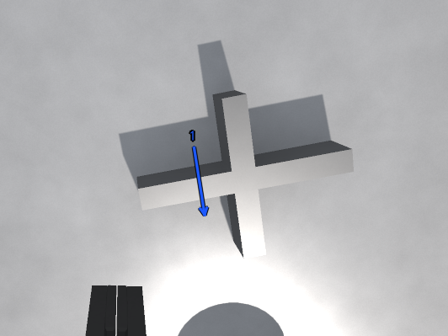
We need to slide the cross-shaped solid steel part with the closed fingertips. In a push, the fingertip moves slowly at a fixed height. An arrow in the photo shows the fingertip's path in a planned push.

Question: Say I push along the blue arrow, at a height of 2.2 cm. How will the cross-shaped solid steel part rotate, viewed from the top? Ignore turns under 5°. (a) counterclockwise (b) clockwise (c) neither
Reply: a

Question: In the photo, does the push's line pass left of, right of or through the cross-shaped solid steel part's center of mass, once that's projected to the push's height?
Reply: Left of it

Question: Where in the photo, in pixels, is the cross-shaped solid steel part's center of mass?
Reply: (239, 174)

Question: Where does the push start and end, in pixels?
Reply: From (194, 147) to (204, 214)
